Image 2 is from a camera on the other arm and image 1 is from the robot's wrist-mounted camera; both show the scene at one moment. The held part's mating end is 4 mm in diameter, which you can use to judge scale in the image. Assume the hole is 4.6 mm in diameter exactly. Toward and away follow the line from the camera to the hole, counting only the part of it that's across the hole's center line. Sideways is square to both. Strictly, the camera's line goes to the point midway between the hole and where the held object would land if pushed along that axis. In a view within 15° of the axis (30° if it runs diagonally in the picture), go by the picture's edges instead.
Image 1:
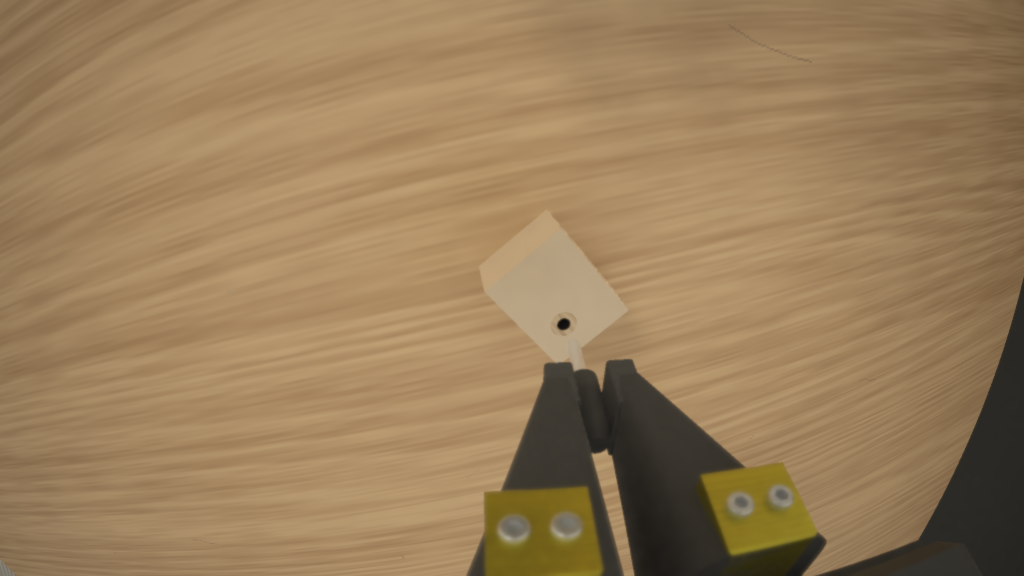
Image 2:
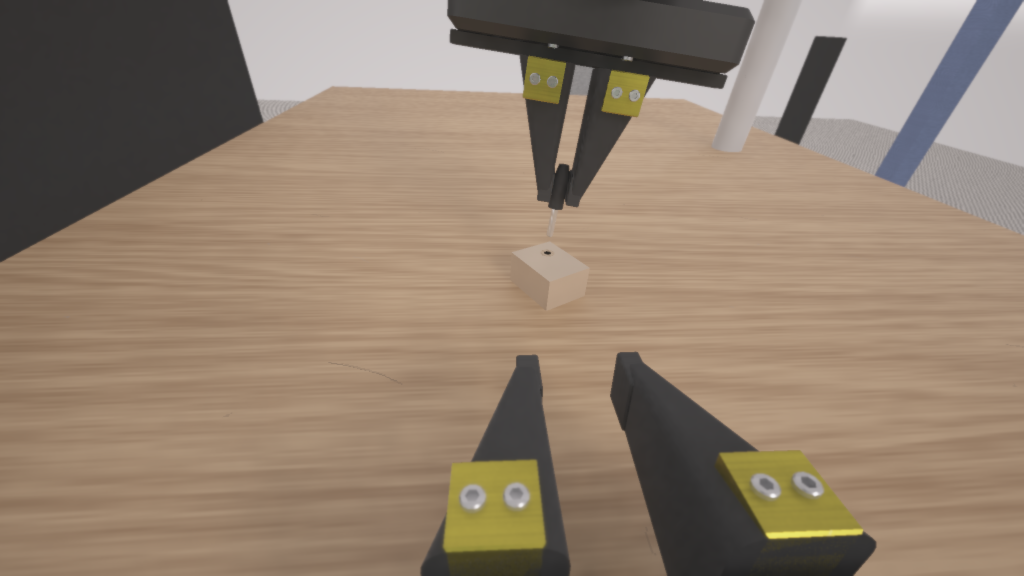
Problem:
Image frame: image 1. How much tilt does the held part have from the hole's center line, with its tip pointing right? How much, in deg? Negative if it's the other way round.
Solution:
7
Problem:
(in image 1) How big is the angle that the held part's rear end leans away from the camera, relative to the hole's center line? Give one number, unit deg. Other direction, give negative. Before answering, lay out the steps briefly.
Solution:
Tip at (572, 342)
30 mm back along its center line: (589, 410)
If it were straight, that would be at (600, 401)
The difference has a component of 4.3 px farther from the camera
At about 2.83 px/mm, that's 4.3 / 2.83 = 1.5 mm
Its rear end leans asin(1.5 / 30) = 3° that way, so its tip points closer to the camera
=> 3
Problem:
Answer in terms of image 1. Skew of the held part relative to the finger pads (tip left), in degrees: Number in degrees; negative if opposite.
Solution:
0
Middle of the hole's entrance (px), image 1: (563, 324)
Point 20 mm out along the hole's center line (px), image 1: (579, 356)
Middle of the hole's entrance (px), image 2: (547, 253)
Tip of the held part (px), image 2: (549, 236)
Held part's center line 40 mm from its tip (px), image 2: (563, 169)
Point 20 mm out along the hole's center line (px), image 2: (550, 223)
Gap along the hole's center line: 11.8 mm
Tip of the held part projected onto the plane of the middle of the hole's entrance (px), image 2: (547, 253)
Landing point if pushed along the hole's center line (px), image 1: (563, 324)
